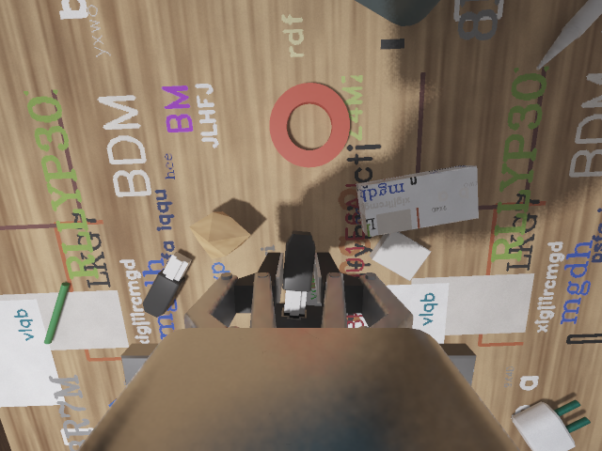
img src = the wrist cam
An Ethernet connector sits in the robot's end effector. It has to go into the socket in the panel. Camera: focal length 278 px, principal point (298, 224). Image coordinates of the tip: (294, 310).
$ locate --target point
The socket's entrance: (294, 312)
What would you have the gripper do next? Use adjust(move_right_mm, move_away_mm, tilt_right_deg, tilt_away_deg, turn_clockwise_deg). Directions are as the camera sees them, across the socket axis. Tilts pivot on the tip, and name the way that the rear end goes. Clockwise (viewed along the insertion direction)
adjust(0.0, 0.2, -1, 0, 0)
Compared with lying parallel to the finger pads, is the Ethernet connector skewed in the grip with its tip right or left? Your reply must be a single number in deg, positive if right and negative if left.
-5
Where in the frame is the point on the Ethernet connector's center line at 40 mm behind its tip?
(300, 244)
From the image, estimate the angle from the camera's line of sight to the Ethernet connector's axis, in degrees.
60°
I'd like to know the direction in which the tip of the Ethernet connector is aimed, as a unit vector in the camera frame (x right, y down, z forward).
[-0.09, 0.97, 0.23]
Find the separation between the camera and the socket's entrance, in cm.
16.8 cm
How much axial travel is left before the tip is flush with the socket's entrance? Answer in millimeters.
1.5 mm
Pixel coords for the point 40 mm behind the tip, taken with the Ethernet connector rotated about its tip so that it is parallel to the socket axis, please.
(299, 244)
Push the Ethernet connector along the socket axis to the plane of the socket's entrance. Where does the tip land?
(294, 313)
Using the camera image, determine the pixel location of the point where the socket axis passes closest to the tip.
(294, 310)
